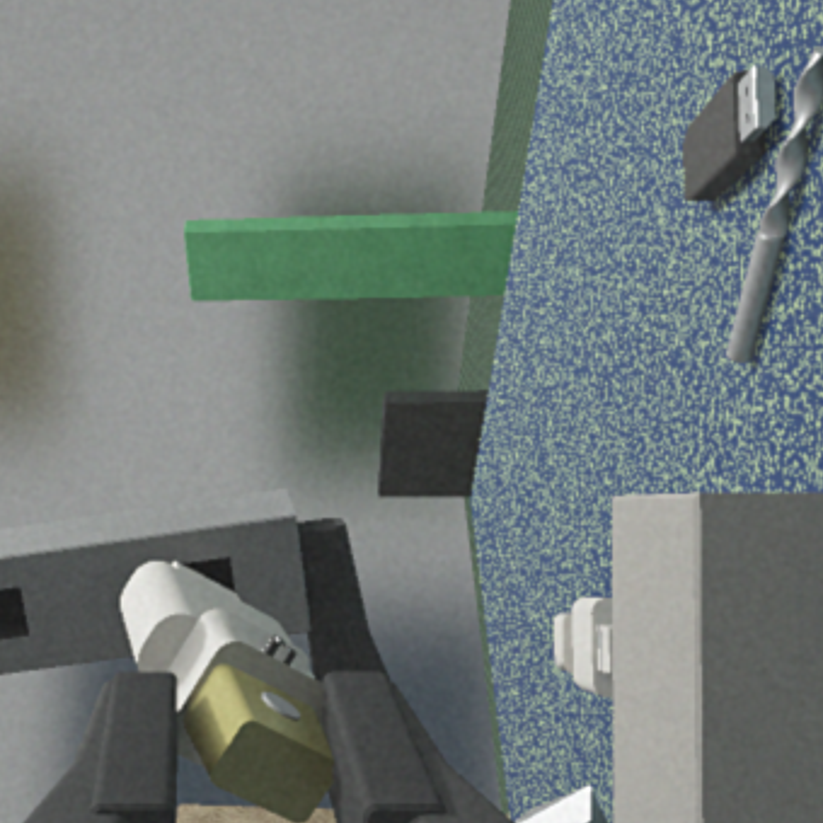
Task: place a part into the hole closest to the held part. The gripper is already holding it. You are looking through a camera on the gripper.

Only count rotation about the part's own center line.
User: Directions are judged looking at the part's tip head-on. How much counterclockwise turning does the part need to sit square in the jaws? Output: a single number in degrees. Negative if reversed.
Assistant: -31
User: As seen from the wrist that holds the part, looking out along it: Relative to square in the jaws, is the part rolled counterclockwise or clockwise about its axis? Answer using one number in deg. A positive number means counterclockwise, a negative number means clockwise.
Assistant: -31
